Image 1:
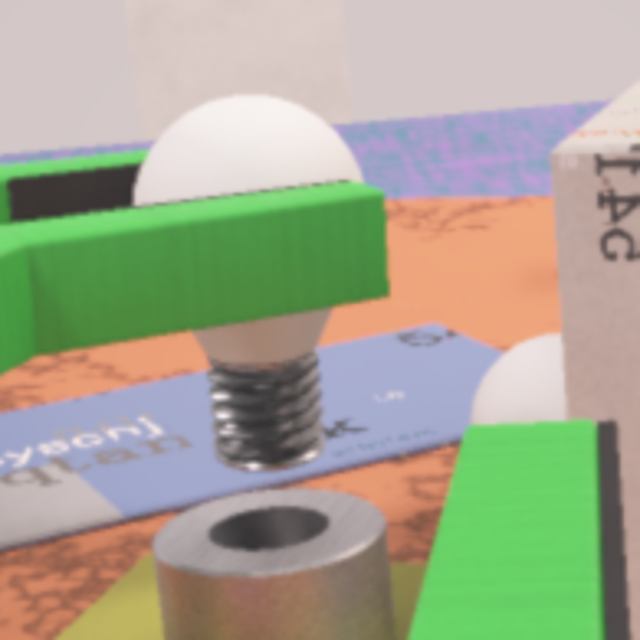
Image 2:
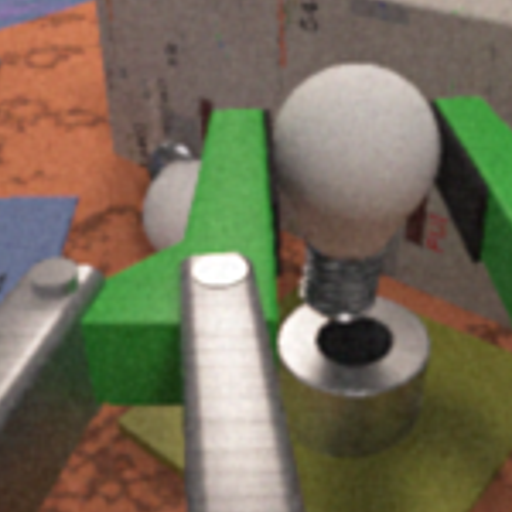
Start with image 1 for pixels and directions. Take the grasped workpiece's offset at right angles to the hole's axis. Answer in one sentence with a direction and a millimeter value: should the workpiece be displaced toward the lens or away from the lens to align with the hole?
It should be displaced 3.1 mm toward the lens.

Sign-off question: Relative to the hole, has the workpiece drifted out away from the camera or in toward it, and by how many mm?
Out away from the camera, 3.1 mm

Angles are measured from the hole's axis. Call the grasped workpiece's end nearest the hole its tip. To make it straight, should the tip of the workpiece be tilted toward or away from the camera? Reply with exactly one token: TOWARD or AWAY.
TOWARD

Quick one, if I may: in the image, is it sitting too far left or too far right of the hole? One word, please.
right
